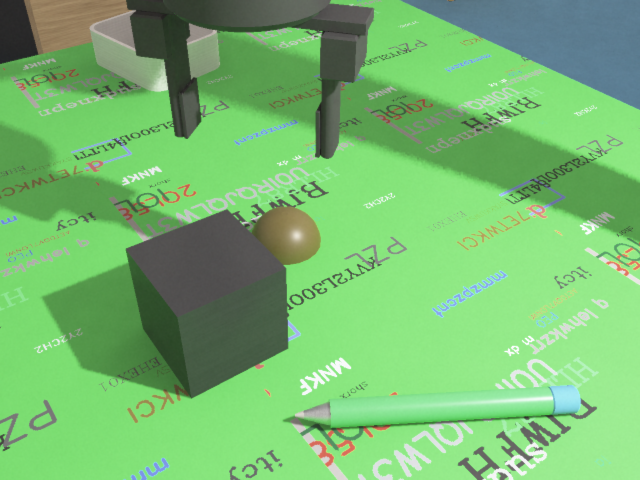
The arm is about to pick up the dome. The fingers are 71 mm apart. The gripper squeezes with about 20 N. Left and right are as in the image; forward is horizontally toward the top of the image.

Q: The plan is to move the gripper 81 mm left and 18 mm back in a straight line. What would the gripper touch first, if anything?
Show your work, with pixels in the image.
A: Path of the gripper's tip: (256, 139) to (98, 155)
Height above the table: 103 mm to 103 mm
Nothing is in the way.
Answer: Nothing
